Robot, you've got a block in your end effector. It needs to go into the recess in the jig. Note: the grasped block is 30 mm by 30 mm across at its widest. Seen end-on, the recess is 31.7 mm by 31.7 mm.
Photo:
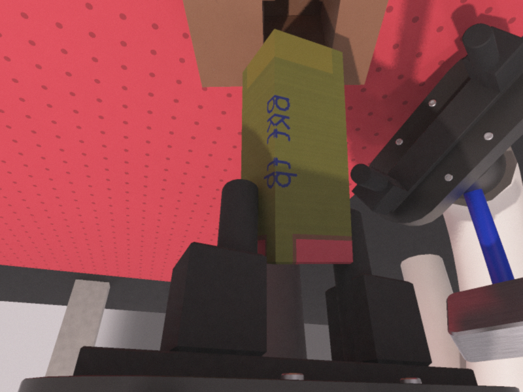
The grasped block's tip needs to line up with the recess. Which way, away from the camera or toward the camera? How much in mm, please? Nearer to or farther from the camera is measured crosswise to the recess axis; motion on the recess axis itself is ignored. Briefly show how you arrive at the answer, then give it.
Tip at (290, 61), recess at (298, 36)
Gap along the axis ≈ 18.0 mm
Pushed straight in, it lands at (288, 35)
Its miss has a component of 2.3 px toward the camera
Scale that way ≈ 2.12 px/mm
Offset = 2.3 / 2.12 = 1.1 mm
So: Away, 1.1 mm

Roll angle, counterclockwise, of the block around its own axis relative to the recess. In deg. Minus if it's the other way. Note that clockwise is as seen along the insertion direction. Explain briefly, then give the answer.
Across its tip, its midline runs from (258, 51) to (318, 69)
Matched to the recess, that would run from (255, 61) to (324, 60)
So it's rolled about 27° clockwise
So: -27

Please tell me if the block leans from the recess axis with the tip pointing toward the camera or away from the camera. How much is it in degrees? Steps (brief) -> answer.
If it were straight, the block would be seen about 35° from end-on
It's seen about 56° from end-on
Its rear end leans 56 - 35 = 21° away from the camera, so its tip points toward the camera
So: Toward, 21 degrees

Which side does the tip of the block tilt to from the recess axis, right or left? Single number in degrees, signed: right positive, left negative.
3

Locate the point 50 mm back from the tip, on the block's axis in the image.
(291, 178)

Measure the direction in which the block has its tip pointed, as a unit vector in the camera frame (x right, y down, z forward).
[0.00, -0.98, 0.19]
